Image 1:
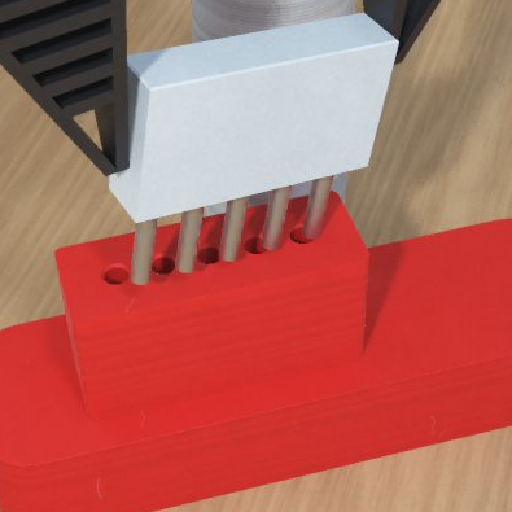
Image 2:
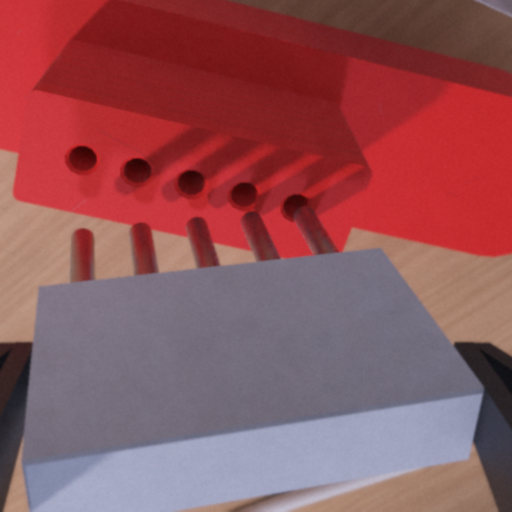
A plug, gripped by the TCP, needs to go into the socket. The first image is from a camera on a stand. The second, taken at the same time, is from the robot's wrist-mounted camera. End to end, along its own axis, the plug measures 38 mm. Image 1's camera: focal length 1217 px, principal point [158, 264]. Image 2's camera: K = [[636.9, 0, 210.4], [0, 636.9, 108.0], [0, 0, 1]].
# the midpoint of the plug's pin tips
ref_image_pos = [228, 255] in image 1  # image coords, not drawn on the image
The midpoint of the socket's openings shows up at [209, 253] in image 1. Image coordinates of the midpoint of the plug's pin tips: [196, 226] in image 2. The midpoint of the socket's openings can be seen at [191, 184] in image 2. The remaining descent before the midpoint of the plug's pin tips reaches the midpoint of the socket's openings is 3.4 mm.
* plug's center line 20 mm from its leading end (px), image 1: [245, 153]
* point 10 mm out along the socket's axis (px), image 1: [207, 208]
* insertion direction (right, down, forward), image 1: [0.07, 0.71, 0.70]
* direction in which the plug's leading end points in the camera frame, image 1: [-0.10, 0.76, 0.64]
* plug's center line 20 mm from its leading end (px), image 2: [224, 321]
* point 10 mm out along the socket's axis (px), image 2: [189, 221]
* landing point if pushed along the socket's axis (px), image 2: [196, 213]
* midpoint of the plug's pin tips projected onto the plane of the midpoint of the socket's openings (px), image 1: [228, 269]
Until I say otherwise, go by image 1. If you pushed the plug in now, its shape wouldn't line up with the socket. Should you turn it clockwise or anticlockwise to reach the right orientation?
Turn it clockwise.
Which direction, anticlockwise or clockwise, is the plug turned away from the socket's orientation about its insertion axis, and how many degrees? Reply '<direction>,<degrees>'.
anticlockwise,14.2
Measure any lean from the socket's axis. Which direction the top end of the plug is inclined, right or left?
It is inclined to the right.
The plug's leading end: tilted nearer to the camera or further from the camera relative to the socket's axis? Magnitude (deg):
4.4 degrees nearer
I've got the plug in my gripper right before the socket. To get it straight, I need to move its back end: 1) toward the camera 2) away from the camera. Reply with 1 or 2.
1
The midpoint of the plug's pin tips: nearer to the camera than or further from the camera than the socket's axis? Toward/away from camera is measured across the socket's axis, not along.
nearer
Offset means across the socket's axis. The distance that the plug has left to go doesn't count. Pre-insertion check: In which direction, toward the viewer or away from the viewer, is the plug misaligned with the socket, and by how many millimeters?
Toward the viewer, 4 mm
